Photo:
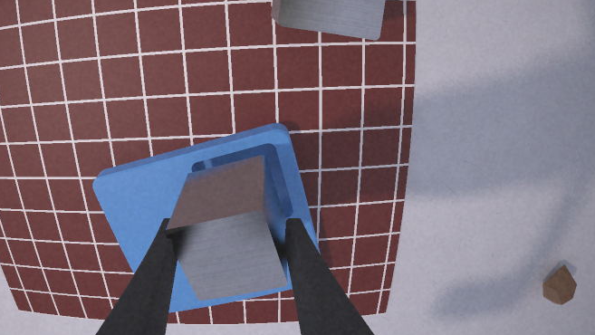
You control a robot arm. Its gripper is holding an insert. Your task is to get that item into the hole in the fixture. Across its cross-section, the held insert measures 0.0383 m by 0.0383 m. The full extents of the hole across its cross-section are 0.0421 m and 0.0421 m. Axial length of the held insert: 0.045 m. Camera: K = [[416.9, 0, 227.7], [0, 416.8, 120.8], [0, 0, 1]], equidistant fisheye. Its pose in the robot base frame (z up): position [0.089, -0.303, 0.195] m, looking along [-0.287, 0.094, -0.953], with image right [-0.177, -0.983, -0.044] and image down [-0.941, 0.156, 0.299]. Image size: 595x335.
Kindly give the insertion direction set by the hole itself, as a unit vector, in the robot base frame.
[0.00, 0.00, -1.00]
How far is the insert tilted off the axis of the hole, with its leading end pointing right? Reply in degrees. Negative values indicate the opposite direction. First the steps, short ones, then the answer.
Leading end at (237, 198)
30 mm back along its center line: (231, 236)
If it were straight, that would be at (235, 233)
The difference has a component of 4.0 px left
At about 2.44 px/mm, that's 4.0 / 2.44 = 1.6 mm
Its rear end leans asin(1.6 / 30) = 3° that way, so its leading end points right
=> 3
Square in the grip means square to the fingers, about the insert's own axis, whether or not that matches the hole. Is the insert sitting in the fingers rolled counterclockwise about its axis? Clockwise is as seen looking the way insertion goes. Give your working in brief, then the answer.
Across its leading end, its midline runs from (199, 207) to (276, 189)
Square in the fingers, that would run from (197, 196) to (277, 200)
So it's rolled about 18° counterclockwise
=> Yes
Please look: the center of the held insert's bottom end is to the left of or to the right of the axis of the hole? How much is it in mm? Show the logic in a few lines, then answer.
Leading end at (237, 198), hole at (243, 191)
Gap along the axis ≈ 8.5 mm
Pushed straight in, it lands at (237, 190)
Its miss has a component of 5.8 px left
Scale that way ≈ 2.03 px/mm
Offset = 5.8 / 2.03 = 2.9 mm
=> 2.9 mm left
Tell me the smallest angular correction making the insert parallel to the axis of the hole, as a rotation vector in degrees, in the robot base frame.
[4, 3, 0]
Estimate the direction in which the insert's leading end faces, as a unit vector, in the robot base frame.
[0.05, -0.07, -1.00]
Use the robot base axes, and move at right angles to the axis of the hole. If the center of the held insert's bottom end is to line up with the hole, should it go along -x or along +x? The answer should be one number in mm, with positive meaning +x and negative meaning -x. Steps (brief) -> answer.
Move right ≈ 2.9 mm, along [-0.20, -0.98, 0.00]
Move to the far side ≈ 0.0 mm, along [-0.98, 0.20, 0.00]
x: 2.9 × -0.2 + 0.0 × -0.98 = -0.6 mm
=> -0.6
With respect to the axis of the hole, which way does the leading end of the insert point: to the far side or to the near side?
Near side
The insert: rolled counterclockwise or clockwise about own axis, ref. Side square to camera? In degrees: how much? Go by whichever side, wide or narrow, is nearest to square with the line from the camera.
25 deg counterclockwise
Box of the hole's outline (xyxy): [189, 141, 294, 235]
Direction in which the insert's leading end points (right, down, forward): [0.10, -0.36, 0.93]
